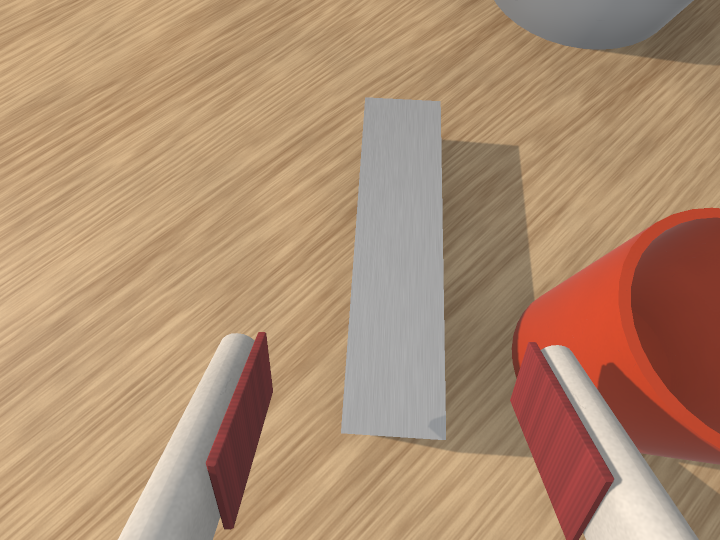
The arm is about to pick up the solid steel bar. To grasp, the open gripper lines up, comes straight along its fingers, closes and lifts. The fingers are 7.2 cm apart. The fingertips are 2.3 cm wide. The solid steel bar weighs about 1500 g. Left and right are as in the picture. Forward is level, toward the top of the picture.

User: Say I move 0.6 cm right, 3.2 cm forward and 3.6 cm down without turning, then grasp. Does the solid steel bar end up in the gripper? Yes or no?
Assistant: No

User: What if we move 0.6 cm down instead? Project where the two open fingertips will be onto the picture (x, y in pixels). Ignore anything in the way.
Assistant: [274, 365] and [509, 373]

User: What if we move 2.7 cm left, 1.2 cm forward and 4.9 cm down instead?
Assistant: [233, 348] and [403, 355]

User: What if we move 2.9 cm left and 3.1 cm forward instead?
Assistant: [186, 264] and [412, 272]

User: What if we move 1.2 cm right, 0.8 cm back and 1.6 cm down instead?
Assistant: [317, 394] and [539, 402]
